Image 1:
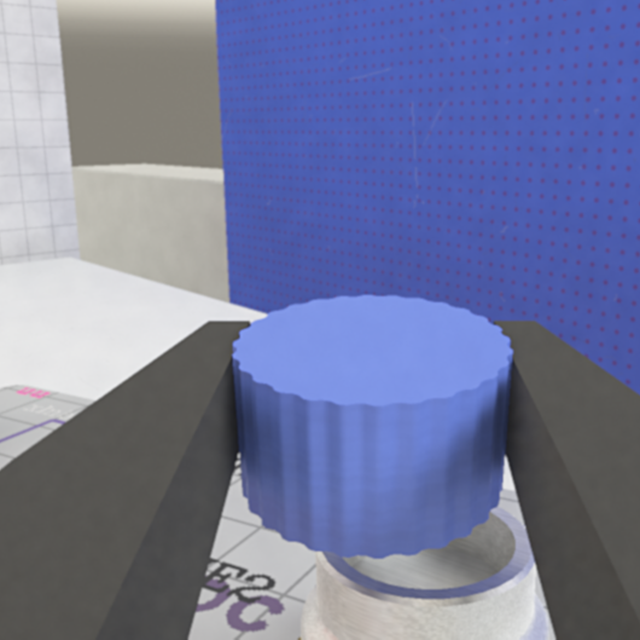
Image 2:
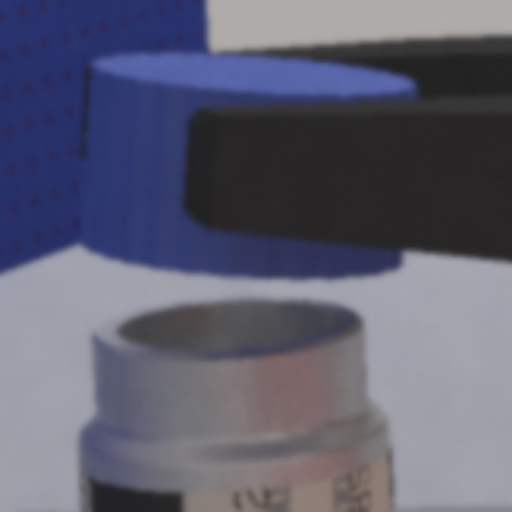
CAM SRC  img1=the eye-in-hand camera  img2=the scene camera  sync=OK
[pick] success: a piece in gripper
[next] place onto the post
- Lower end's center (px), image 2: [242, 253]
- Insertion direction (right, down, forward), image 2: [0.04, 0.98, 0.19]
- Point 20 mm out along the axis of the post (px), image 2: [220, 186]
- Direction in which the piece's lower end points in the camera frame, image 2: [-0.07, 0.99, 0.14]
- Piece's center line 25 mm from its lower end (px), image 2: [253, 76]
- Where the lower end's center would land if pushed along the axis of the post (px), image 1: [372, 536]
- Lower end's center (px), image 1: [372, 474]

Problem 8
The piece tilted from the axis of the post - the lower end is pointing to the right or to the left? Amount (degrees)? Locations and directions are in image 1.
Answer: 0°
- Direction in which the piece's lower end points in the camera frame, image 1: [0.00, 0.93, 0.36]
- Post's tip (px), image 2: [227, 324]
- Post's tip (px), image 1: [425, 537]
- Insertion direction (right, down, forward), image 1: [0.00, 0.97, 0.23]
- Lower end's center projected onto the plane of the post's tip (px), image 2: [247, 336]
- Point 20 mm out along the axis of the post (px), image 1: [426, 432]
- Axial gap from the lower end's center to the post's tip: 12.0 mm

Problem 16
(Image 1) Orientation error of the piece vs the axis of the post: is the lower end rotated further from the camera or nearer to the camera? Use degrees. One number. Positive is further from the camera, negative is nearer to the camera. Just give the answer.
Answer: 7

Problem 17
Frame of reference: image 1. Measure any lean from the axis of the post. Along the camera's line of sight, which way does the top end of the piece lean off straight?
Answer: Toward the camera
